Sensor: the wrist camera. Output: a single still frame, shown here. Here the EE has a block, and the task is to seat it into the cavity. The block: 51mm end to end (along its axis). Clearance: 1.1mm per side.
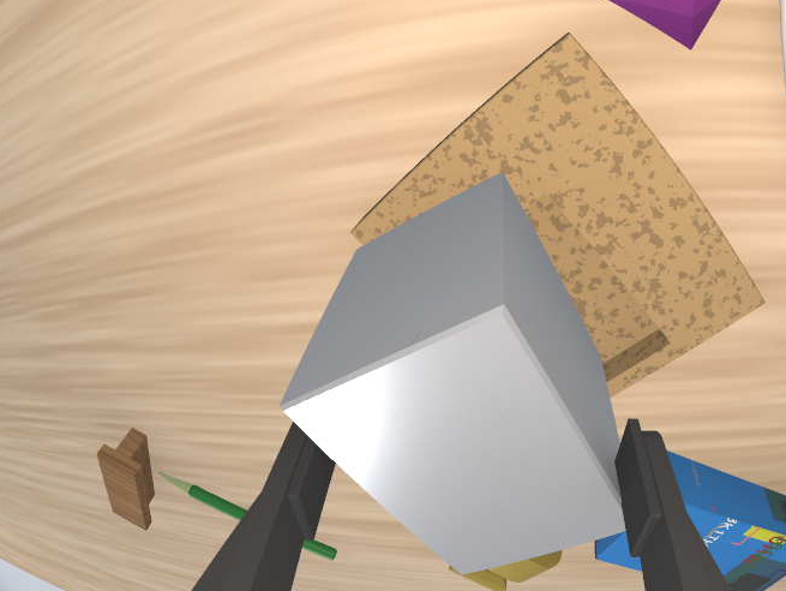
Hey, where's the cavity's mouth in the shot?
(555, 314)
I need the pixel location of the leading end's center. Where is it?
(485, 302)
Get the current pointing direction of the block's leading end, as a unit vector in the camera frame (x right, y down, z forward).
[0.03, -0.59, 0.81]
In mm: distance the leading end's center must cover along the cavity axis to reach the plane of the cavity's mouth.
13 mm
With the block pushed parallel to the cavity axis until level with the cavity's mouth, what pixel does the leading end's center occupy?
(491, 275)
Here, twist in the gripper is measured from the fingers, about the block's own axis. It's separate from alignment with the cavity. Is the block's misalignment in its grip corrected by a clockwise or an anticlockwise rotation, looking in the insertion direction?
Clockwise
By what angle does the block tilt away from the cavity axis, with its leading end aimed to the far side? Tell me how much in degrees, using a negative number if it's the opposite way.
-1
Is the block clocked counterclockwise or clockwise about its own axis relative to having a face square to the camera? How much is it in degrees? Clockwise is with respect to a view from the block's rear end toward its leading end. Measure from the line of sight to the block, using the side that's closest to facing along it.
Counterclockwise, 31°
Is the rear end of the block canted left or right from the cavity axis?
Right
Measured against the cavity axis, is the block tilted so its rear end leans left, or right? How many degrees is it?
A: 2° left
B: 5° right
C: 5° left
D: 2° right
B
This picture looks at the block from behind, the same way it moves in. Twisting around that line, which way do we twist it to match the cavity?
Counterclockwise.
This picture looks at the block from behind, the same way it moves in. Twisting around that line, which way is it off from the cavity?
Clockwise.
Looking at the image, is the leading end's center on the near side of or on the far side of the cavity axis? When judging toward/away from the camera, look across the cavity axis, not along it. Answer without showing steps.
Near side
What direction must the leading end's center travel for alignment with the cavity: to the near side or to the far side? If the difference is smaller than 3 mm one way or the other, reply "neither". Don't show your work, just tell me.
Far side
